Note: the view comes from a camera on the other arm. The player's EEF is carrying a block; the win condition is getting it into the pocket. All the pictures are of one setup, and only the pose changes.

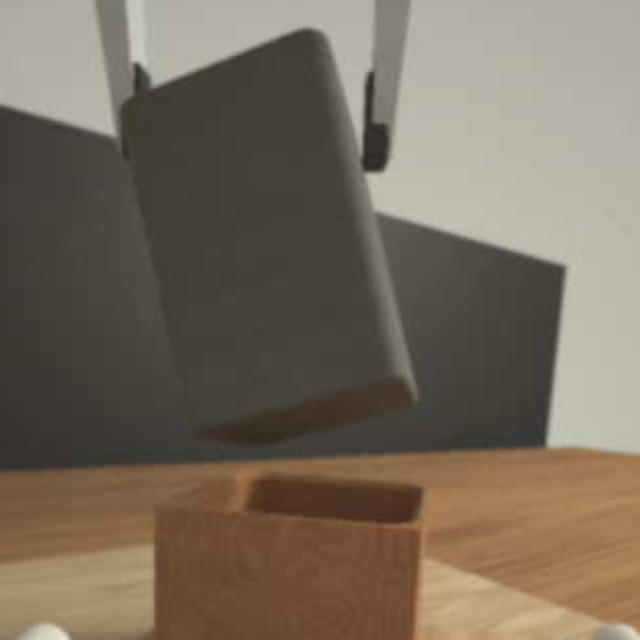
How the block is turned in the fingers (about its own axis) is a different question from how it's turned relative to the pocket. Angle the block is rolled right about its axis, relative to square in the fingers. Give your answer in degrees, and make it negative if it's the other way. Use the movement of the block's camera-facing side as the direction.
-13

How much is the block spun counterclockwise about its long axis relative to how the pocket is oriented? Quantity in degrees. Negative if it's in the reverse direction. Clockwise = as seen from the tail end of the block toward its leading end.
0

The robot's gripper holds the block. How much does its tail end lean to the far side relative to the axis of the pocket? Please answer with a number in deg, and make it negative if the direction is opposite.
12
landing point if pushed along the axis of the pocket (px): (312, 493)

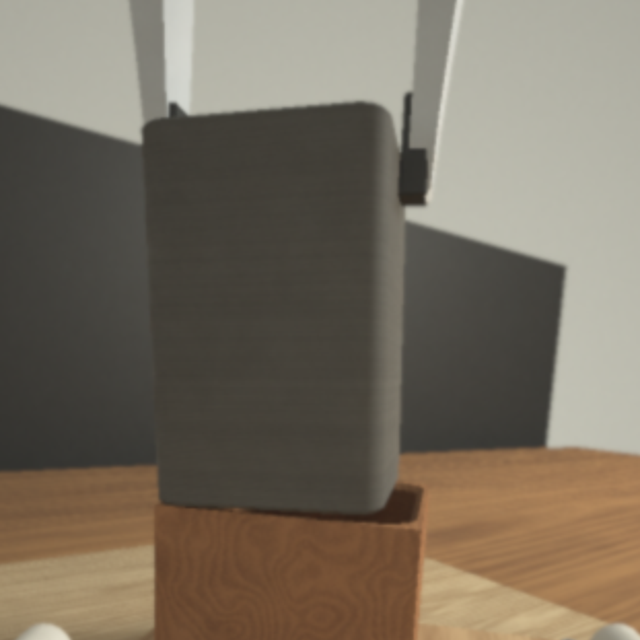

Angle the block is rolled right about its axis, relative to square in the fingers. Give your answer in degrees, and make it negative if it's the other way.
0

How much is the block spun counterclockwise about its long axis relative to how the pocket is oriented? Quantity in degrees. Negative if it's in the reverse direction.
0

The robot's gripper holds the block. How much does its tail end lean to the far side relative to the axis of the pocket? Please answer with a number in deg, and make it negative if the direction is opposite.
-1
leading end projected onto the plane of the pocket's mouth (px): (290, 494)

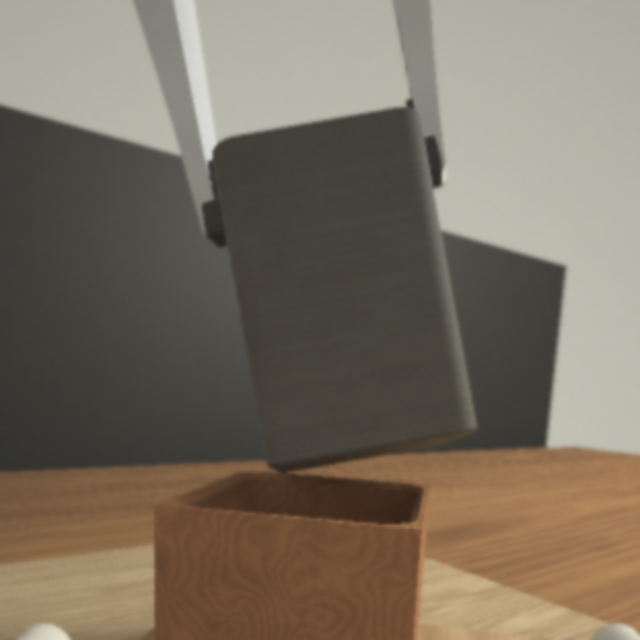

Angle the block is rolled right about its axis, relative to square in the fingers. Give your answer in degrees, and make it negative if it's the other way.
12

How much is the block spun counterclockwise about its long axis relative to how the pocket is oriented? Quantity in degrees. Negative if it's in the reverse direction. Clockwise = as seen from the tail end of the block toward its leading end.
12

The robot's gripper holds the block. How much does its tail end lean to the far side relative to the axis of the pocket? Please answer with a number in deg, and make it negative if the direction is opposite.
10
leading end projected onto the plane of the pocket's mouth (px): (364, 489)

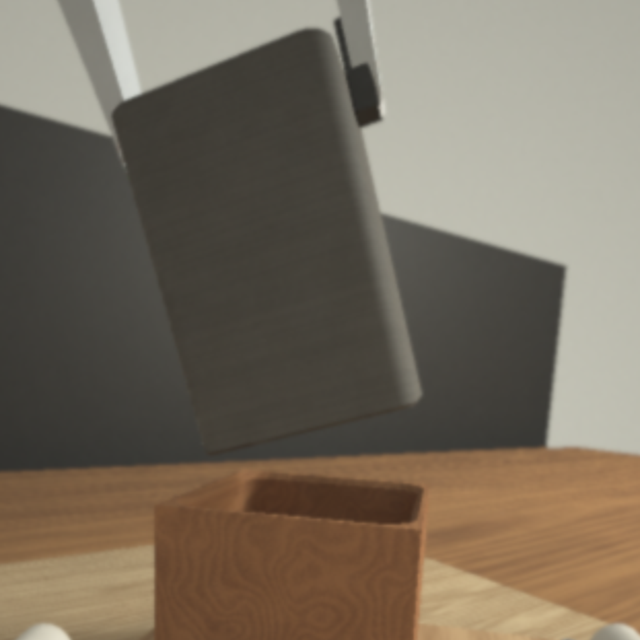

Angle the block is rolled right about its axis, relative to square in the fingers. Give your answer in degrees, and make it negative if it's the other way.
0

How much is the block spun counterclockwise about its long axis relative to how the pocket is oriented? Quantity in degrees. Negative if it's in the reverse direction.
0

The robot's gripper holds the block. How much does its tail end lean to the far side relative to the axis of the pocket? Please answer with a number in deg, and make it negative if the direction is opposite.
2
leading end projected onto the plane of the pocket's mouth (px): (321, 489)

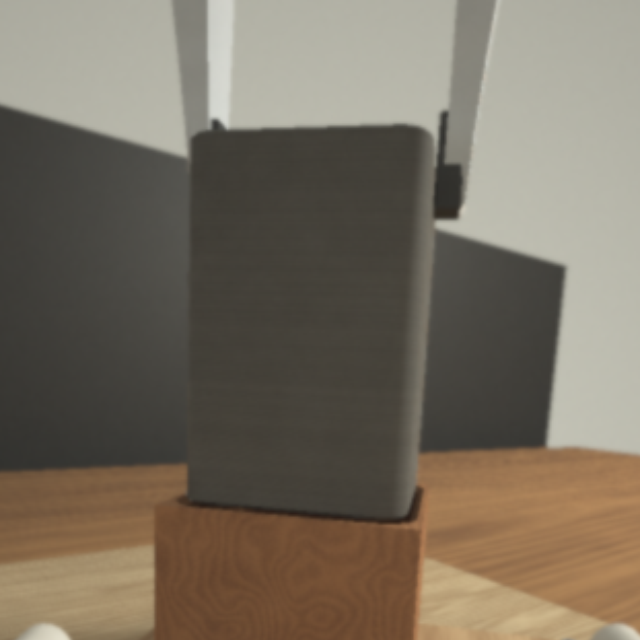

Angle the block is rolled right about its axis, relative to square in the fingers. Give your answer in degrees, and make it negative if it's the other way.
0

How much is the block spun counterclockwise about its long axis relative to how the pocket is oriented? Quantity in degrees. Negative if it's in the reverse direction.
0

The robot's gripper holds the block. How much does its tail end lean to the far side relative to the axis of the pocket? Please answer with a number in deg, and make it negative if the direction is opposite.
0
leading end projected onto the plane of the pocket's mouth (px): (312, 493)

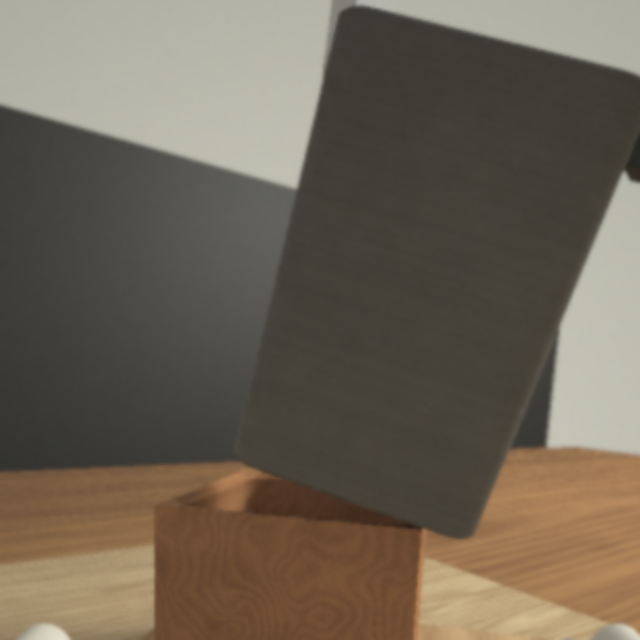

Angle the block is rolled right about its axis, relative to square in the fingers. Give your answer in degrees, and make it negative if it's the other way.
24

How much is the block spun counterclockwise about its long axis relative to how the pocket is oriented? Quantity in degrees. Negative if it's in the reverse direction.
0

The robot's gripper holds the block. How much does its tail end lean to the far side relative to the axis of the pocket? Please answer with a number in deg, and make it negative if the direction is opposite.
-11
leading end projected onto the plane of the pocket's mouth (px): (364, 507)
